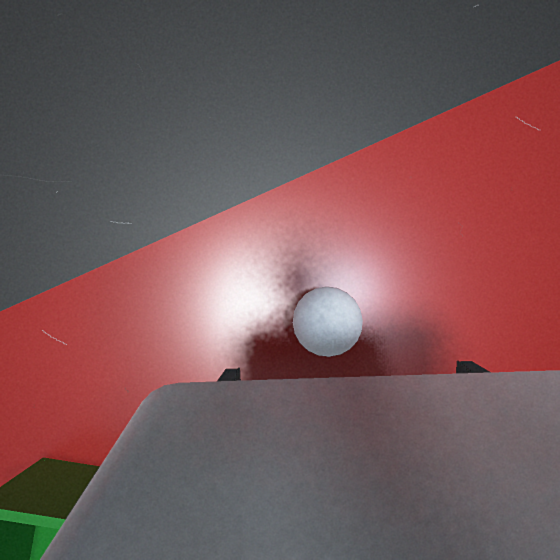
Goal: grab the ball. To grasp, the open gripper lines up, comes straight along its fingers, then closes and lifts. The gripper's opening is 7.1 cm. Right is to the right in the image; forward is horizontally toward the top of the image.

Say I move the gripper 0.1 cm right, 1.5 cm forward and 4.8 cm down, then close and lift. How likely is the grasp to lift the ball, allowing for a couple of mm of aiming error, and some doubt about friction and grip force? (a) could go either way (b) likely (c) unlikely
a

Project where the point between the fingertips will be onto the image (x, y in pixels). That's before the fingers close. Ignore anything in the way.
(330, 319)

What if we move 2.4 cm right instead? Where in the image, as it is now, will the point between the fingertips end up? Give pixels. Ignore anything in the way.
(420, 375)

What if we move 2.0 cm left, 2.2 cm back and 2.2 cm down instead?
(286, 421)

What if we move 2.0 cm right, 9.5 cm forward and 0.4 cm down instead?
(400, 99)

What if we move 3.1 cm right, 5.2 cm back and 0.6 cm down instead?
(437, 526)
